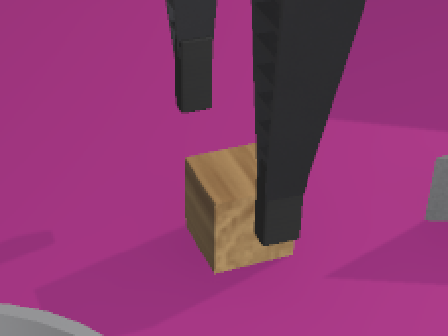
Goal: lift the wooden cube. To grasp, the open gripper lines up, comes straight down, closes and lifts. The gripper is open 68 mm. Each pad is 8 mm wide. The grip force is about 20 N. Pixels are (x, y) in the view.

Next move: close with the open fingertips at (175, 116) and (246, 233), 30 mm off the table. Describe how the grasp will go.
The fingers miss it, and close on air.
